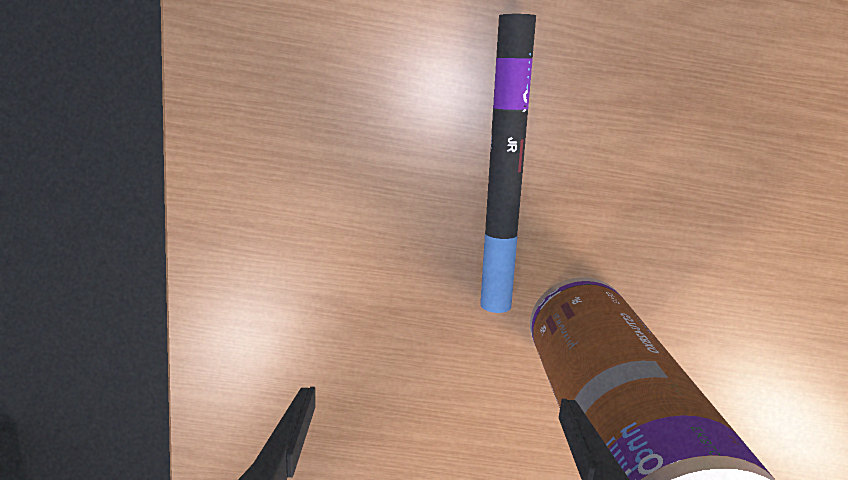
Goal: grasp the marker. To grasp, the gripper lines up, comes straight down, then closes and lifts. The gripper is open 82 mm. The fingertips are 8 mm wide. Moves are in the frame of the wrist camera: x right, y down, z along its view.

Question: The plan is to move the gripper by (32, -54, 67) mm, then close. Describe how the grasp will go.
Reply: The fingers miss it, and close on air.

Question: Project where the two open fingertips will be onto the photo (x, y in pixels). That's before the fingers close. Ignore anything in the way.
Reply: (415, 236) and (589, 245)

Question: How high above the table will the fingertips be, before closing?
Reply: 24 mm

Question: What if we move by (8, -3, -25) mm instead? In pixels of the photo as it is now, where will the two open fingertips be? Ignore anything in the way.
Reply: (325, 411) and (611, 424)

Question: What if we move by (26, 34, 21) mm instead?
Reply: (396, 467) and (612, 477)
